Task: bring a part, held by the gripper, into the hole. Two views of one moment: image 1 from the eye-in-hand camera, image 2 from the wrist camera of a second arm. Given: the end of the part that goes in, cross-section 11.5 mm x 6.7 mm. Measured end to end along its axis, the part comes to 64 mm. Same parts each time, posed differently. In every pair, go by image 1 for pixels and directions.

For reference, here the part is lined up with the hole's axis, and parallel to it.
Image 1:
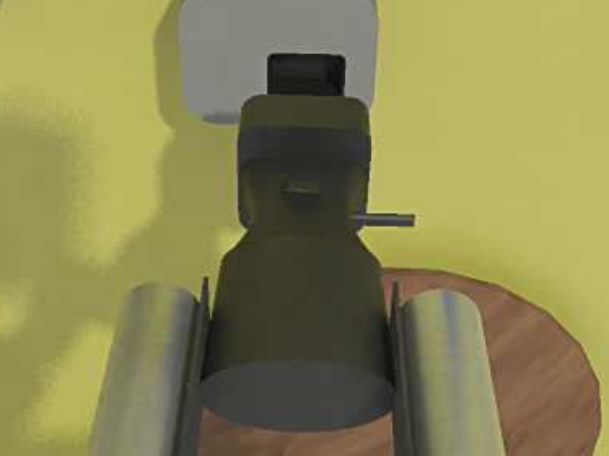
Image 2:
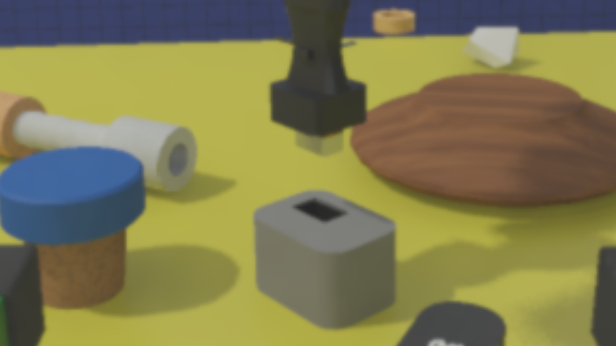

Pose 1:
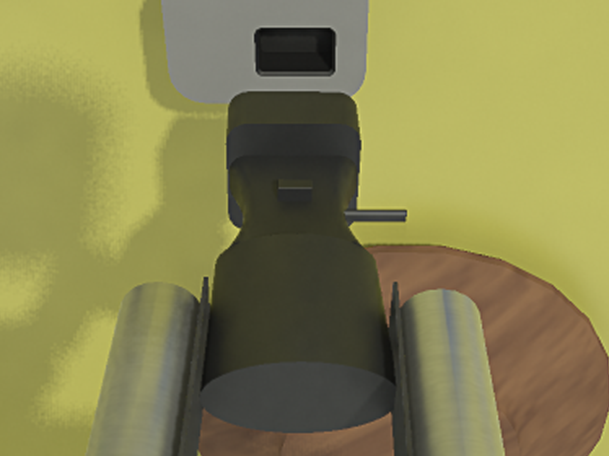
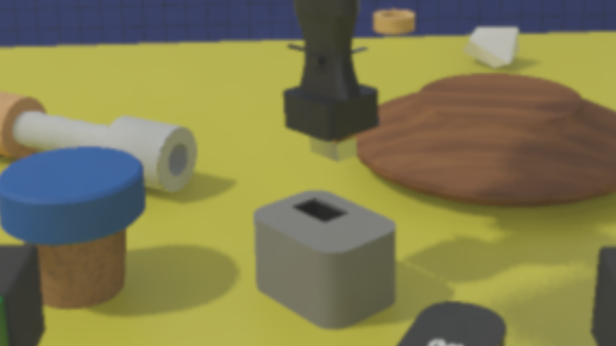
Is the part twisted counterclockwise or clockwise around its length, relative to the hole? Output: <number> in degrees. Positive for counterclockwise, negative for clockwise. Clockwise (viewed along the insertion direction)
-2

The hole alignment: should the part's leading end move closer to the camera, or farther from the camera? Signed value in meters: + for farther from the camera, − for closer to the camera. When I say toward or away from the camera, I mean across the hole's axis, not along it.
-0.005

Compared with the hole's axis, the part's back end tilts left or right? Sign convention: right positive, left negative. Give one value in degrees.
2

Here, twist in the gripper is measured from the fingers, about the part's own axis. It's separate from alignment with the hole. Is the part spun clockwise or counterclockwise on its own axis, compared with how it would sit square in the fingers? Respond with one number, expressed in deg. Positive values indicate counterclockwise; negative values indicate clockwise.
0

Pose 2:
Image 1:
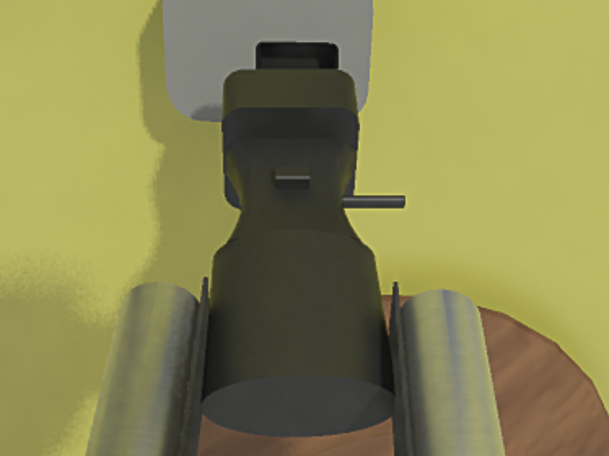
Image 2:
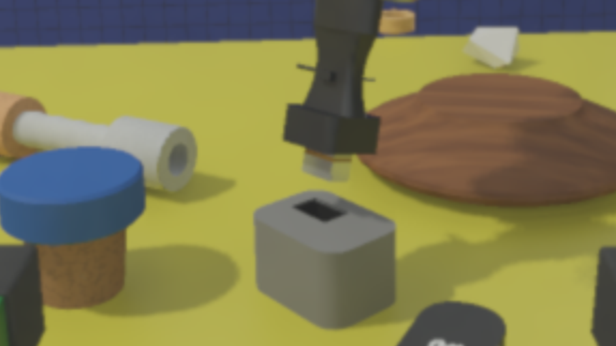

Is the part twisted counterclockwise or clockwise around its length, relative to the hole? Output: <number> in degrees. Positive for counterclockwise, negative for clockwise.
0

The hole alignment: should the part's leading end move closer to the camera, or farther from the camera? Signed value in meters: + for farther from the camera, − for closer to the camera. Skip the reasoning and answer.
-0.001

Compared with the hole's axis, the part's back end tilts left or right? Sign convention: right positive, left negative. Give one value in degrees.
3

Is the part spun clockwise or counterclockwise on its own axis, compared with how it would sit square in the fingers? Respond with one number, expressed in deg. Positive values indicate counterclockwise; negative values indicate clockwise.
0

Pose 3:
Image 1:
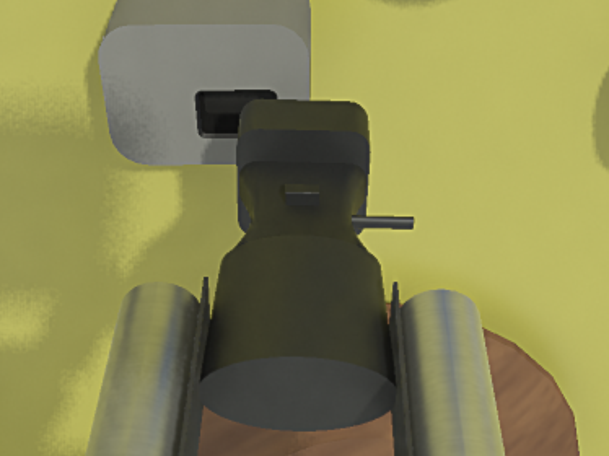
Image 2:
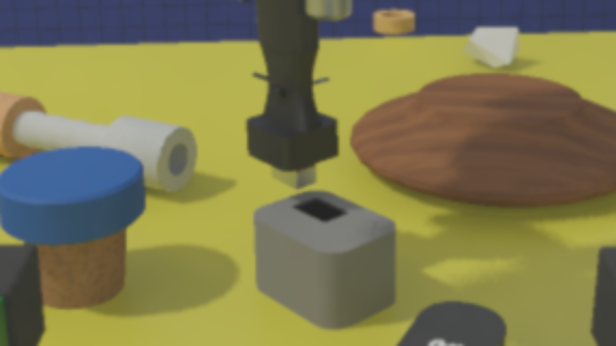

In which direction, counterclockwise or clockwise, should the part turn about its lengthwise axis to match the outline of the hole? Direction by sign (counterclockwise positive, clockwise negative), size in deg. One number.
2

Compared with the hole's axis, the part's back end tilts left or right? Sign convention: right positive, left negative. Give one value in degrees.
0

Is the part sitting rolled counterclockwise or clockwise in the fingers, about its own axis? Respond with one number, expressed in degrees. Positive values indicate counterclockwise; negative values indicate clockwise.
0
